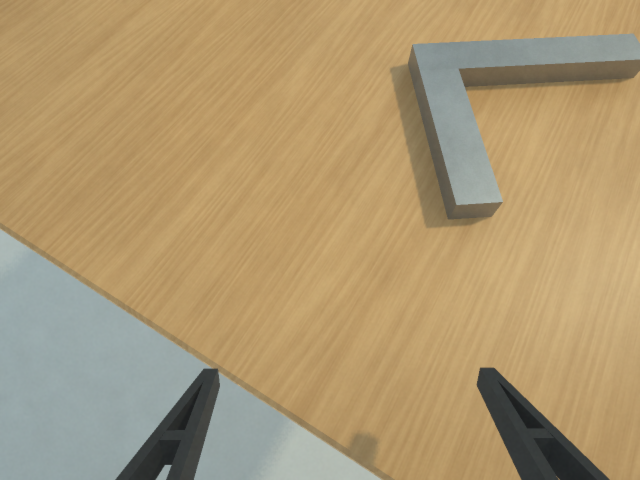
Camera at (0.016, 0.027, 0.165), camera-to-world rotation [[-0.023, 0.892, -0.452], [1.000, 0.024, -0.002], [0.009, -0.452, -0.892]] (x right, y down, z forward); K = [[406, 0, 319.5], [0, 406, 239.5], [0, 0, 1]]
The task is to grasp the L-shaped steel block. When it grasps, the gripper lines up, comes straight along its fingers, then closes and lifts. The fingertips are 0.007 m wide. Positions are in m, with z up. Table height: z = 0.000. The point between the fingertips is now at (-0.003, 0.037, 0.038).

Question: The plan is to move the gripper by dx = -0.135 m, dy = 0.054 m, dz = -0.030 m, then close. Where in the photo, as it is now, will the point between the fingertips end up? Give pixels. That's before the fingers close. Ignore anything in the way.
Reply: (446, 115)

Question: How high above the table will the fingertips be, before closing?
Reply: 0.008 m

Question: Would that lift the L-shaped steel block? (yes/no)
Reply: yes
